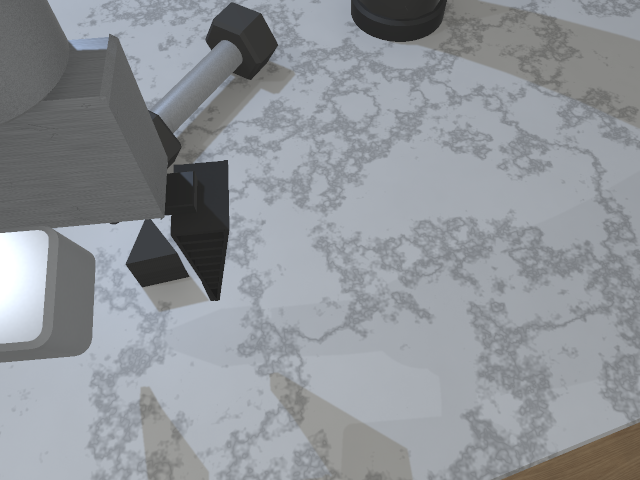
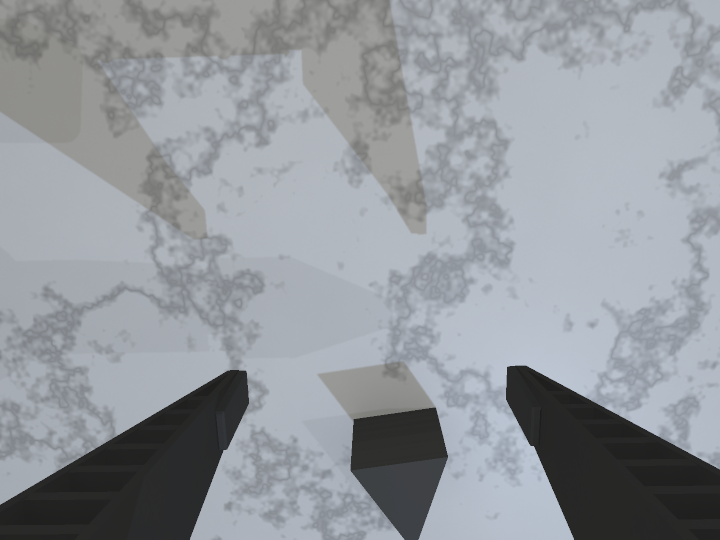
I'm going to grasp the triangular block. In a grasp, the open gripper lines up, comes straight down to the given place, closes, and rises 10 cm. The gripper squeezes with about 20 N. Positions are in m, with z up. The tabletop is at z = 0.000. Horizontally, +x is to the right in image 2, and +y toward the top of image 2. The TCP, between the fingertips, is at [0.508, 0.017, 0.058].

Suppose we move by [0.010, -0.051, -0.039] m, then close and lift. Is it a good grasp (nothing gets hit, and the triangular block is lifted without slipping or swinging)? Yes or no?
Yes

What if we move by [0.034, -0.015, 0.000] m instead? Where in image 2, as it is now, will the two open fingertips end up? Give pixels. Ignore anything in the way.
[371, 436] and [625, 432]

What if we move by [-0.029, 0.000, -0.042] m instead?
[191, 333] and [391, 329]

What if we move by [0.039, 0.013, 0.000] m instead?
[389, 342] and [656, 337]

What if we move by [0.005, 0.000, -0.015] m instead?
[276, 364] and [511, 361]

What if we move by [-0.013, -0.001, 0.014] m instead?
[182, 415] and [465, 412]

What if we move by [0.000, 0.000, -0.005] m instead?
[252, 378] and [501, 374]

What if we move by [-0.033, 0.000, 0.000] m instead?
[128, 385] and [383, 381]
